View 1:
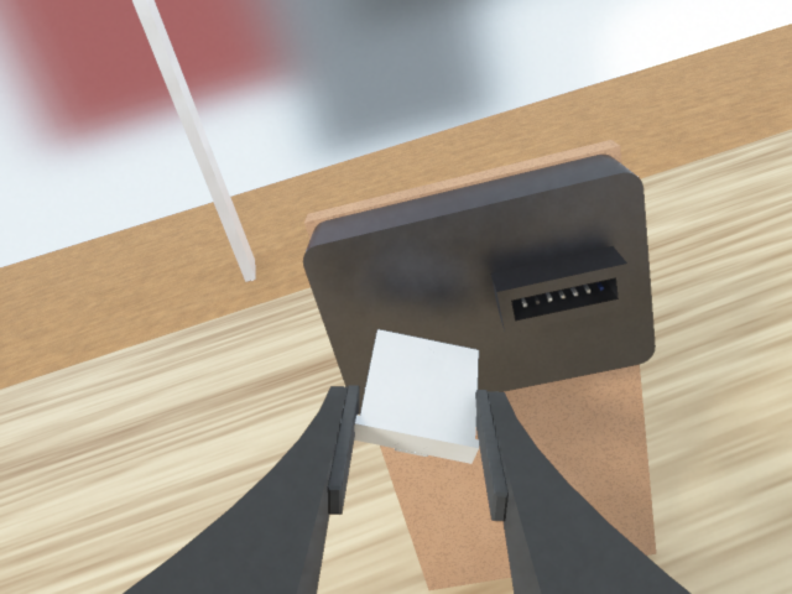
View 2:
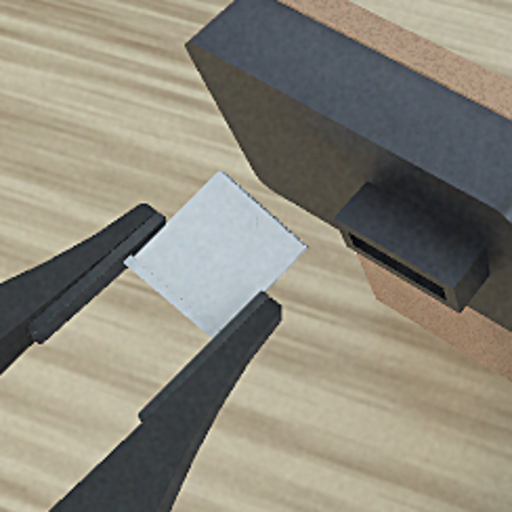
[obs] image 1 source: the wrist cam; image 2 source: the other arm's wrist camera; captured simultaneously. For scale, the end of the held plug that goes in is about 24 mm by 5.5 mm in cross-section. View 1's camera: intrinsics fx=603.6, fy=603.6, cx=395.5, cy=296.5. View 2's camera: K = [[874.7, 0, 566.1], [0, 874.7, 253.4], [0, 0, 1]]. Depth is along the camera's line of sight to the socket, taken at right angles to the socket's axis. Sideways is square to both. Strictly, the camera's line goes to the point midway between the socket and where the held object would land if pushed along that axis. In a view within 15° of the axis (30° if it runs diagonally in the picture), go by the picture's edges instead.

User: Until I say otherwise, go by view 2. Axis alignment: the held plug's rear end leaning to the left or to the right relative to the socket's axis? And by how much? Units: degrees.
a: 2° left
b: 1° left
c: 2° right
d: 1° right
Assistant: a
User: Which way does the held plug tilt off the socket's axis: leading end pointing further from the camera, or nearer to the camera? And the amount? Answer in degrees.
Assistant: 17° nearer
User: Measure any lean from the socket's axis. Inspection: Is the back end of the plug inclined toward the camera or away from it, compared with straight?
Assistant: The back end is inclined 17° away from the camera.
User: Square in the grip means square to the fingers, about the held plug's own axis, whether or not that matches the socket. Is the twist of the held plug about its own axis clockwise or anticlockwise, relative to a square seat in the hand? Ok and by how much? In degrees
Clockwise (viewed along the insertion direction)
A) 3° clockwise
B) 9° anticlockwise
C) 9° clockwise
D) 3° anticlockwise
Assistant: C
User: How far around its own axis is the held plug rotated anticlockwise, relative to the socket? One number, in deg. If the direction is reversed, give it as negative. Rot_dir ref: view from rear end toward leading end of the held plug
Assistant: -25
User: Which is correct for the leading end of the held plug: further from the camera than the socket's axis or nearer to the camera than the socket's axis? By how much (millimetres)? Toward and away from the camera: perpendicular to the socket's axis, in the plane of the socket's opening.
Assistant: 19.8 mm further
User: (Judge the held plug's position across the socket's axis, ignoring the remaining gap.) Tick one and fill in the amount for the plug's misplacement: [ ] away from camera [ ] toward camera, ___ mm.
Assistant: Away from camera, 19.8 mm
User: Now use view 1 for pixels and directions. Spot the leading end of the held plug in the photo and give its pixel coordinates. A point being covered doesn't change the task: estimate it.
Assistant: [425, 346]
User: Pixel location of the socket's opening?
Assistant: [564, 299]
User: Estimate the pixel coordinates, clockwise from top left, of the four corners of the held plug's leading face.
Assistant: [378, 328], [478, 349], [472, 364], [374, 344]
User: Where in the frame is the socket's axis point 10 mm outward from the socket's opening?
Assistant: [575, 320]
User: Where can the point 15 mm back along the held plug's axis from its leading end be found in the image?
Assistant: [420, 397]
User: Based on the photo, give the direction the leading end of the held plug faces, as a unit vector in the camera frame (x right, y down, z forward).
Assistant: [0.12, -0.68, 0.73]
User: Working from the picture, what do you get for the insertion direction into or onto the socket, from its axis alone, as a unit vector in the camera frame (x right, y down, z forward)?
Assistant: [0.01, -0.45, 0.89]
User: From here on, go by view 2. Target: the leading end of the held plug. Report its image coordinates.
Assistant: [266, 209]
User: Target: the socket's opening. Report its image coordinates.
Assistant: [397, 266]
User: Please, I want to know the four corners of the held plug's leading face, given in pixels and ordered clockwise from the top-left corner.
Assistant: [220, 169], [225, 172], [310, 247], [306, 246]
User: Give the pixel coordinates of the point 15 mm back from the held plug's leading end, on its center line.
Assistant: [216, 260]
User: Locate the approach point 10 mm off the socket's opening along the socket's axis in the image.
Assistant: [365, 303]
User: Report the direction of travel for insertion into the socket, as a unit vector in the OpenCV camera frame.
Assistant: [0.54, -0.73, 0.41]
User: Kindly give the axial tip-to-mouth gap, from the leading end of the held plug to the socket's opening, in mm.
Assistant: 3.0
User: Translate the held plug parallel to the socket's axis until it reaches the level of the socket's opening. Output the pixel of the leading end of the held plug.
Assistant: [275, 199]
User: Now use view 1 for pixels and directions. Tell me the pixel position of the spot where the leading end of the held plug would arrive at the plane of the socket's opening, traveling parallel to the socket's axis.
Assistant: [425, 340]
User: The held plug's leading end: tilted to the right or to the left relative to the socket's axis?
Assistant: right
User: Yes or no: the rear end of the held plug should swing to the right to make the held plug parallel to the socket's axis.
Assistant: yes
